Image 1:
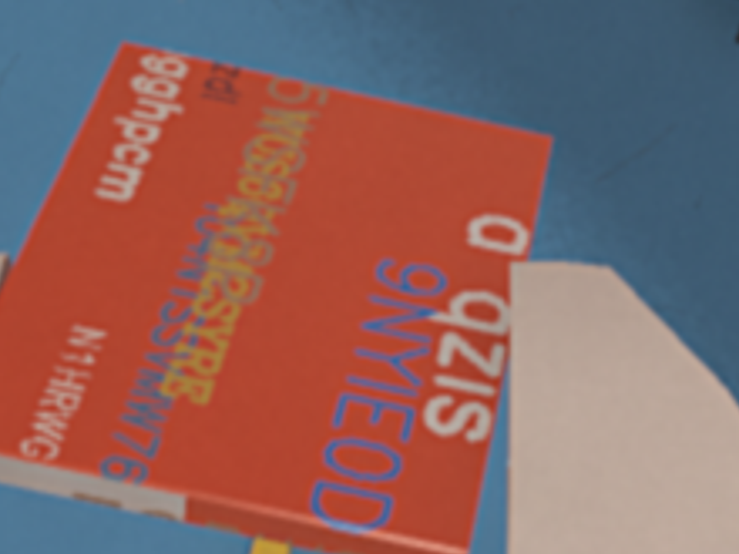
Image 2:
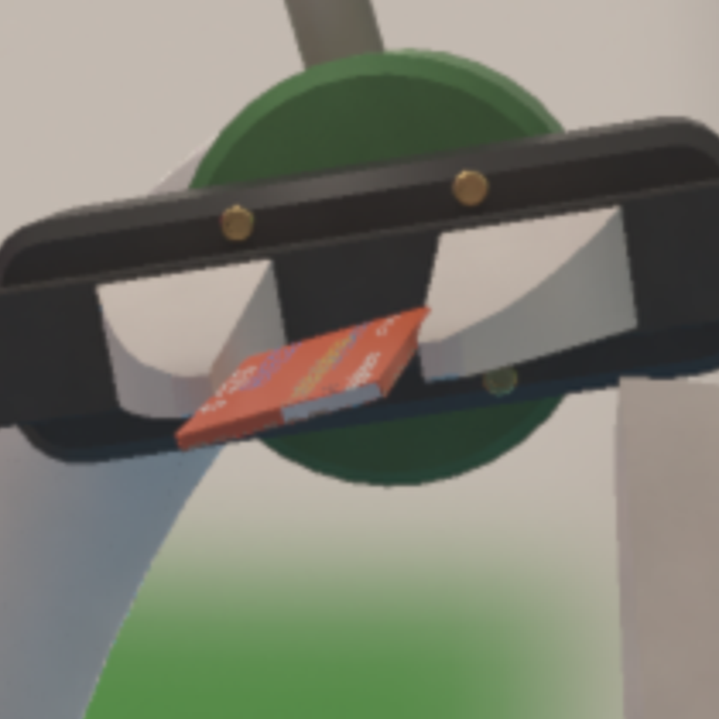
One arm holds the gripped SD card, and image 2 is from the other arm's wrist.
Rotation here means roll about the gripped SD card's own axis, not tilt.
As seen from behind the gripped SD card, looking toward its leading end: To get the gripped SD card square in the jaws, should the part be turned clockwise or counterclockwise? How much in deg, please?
counterclockwise, 9.0°

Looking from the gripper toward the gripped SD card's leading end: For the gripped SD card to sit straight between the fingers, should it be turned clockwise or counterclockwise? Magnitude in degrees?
counterclockwise, 9.0°
